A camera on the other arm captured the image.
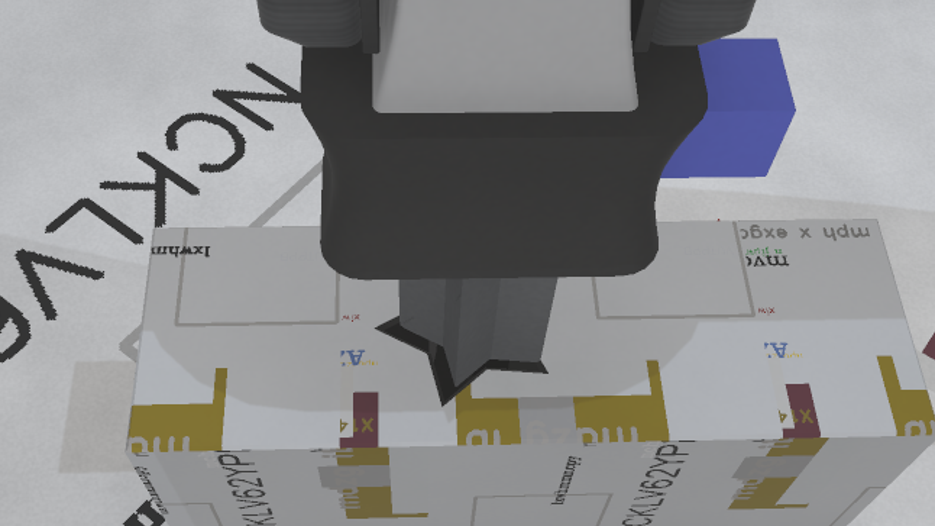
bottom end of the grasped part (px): [475, 326]
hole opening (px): [468, 326]
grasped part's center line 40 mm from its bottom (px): [499, 76]
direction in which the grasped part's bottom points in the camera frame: [-0.03, 0.47, 0.88]
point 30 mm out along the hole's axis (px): [480, 177]
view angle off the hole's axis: 32°
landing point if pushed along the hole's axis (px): [471, 373]
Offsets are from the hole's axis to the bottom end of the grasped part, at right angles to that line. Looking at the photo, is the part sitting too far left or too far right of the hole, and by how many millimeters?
Too far right, 0.9 mm
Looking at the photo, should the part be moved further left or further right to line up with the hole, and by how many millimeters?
Further left, 0.9 mm
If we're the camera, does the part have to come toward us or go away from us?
away from us
